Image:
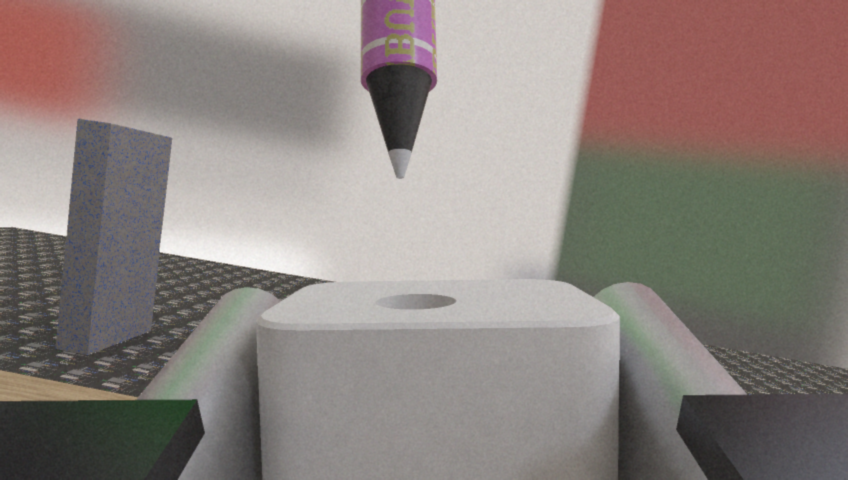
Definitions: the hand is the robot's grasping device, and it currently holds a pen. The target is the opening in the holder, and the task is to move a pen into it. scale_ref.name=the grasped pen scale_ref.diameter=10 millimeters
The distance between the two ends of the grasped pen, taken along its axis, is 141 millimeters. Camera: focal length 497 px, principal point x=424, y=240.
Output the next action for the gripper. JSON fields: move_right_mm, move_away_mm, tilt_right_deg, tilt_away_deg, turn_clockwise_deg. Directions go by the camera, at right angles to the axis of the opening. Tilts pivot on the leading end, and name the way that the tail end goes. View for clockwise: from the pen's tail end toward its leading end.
{"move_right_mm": 1.7, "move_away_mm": 4.4, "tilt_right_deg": 0, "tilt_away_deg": -14, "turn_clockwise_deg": 0}
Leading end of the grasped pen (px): x=400, y=177
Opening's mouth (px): x=415, y=301
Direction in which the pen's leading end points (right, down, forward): [0.02, 0.98, -0.18]
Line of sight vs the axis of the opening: 79°

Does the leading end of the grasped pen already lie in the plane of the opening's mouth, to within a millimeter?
No
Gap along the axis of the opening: 16.6 mm
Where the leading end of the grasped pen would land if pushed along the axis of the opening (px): x=402, y=307
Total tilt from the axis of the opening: 14°
